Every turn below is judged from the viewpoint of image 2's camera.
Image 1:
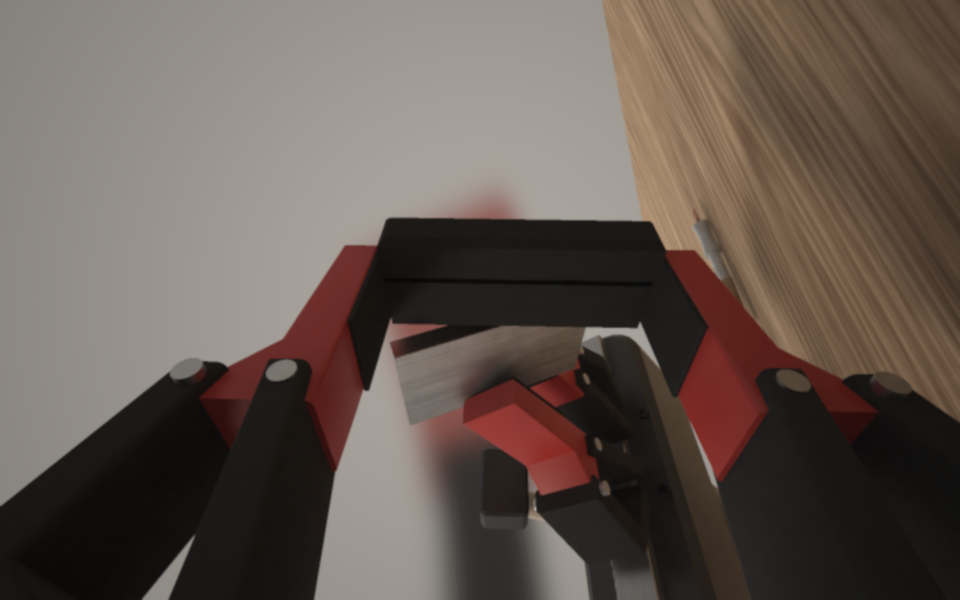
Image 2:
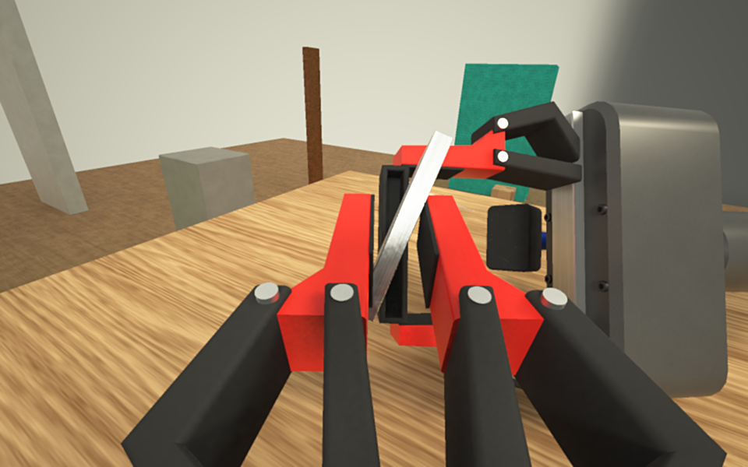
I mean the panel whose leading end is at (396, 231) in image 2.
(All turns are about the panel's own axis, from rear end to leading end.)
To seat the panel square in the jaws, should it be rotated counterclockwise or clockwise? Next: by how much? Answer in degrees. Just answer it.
Counterclockwise, 23 degrees
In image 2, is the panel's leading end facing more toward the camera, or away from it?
Away
